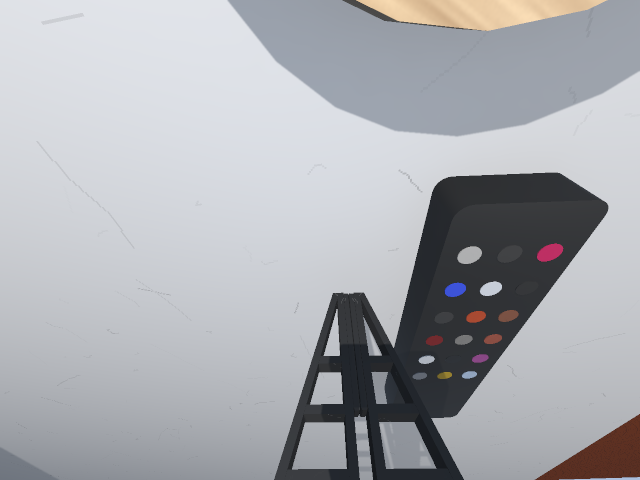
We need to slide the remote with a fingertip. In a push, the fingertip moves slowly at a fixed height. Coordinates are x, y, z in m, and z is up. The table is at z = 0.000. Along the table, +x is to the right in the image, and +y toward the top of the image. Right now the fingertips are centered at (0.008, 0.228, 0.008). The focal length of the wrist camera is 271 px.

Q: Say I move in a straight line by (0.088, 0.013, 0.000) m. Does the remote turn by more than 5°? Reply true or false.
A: true

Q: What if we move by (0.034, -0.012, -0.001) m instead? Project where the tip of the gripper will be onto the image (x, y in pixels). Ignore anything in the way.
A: (424, 313)

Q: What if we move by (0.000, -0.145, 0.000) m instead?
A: (335, 423)

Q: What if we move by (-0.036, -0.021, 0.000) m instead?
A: (264, 327)
